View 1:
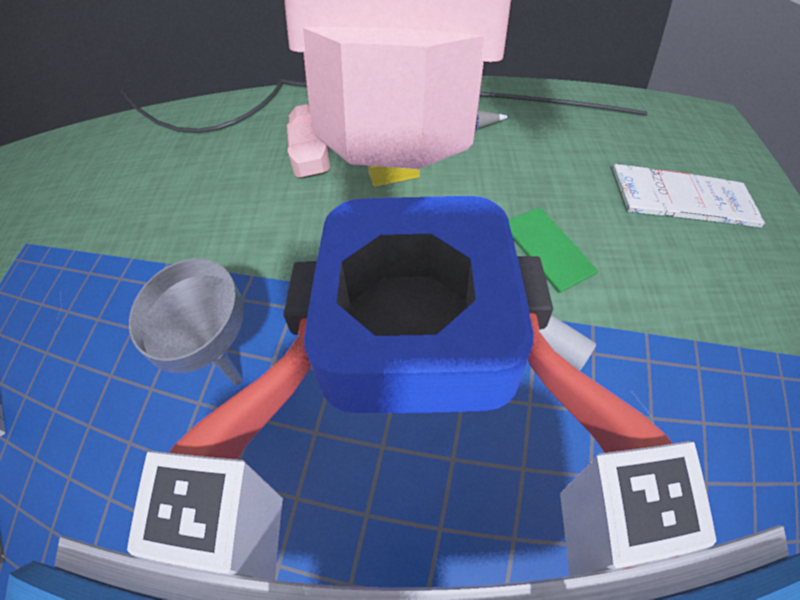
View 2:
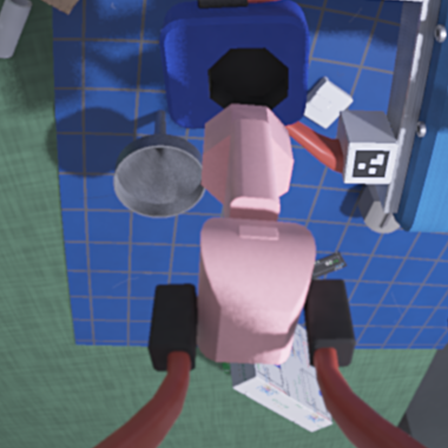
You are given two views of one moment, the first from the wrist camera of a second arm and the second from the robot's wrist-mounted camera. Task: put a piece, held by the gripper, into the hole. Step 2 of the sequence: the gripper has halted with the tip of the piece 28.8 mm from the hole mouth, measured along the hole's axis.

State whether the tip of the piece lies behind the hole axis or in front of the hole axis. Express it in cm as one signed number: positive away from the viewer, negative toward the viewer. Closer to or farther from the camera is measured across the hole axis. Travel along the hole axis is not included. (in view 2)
0.03
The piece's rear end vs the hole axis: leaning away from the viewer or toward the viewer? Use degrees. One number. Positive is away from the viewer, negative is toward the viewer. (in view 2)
-4
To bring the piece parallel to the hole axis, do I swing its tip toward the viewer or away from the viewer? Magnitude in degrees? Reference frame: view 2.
4° toward
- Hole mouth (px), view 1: [405, 279]
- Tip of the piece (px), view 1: [395, 126]
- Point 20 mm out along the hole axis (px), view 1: [400, 186]
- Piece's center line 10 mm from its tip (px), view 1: [396, 57]
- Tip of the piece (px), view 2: [245, 138]
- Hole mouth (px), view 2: [248, 83]
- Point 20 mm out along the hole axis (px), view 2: [250, 118]
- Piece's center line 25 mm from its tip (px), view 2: [247, 198]
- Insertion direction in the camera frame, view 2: [0.01, -0.81, 0.59]
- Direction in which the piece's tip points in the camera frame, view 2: [0.01, -0.77, 0.64]
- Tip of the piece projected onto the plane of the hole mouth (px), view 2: [242, 84]
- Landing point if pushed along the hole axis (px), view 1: [403, 272]
